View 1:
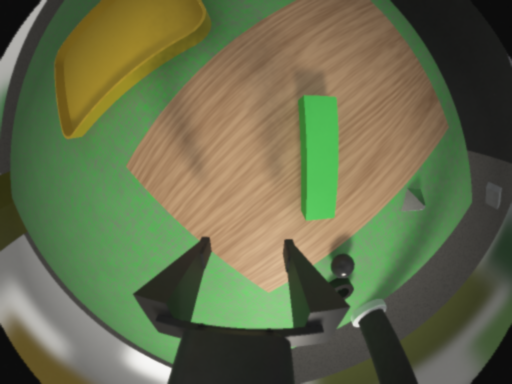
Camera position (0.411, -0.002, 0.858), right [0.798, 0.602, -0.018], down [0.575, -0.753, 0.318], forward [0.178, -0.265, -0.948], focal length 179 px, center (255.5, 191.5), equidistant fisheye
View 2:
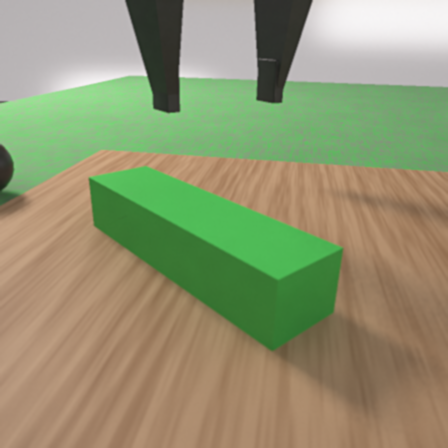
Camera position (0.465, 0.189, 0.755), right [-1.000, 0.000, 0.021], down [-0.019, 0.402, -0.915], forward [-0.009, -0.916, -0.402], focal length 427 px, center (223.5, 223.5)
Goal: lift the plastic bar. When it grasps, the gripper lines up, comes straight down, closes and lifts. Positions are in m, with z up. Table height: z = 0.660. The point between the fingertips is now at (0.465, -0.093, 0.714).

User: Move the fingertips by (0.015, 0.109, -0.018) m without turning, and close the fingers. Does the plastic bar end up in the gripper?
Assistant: No.

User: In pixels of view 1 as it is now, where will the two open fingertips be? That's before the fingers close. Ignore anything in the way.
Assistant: (292, 162) and (359, 167)

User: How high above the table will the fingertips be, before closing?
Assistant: 0.036 m
